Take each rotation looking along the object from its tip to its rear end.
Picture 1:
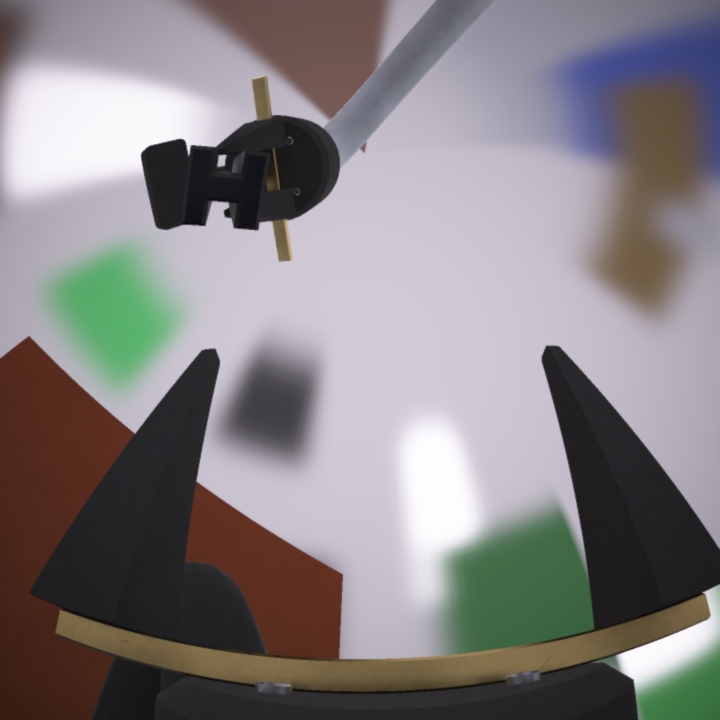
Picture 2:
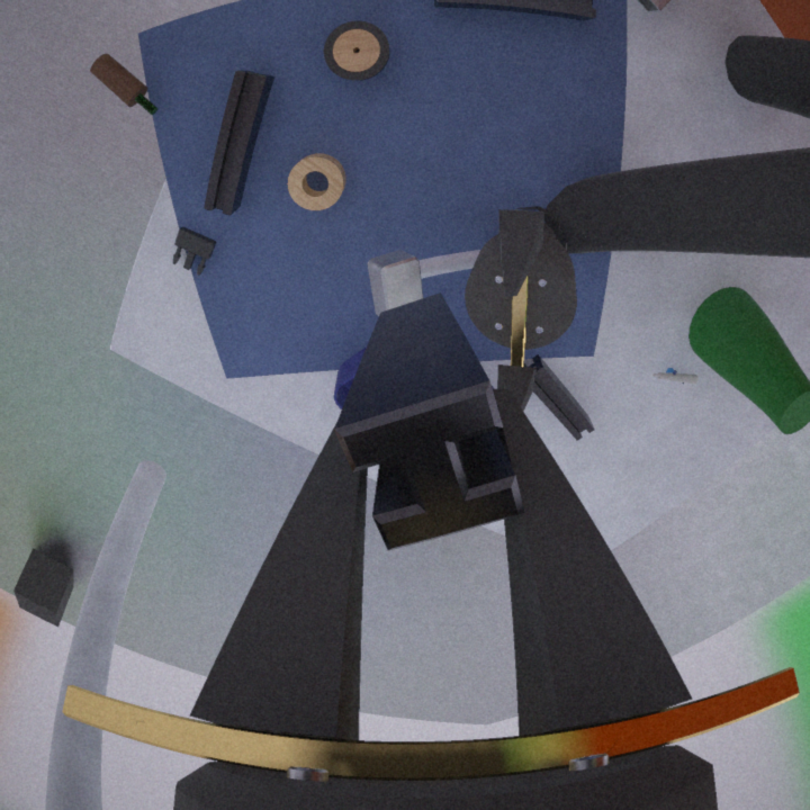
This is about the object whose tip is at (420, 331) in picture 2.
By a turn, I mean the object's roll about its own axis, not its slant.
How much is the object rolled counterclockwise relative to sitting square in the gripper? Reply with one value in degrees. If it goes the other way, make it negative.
-18
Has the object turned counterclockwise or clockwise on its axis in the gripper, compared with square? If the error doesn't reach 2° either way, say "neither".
clockwise
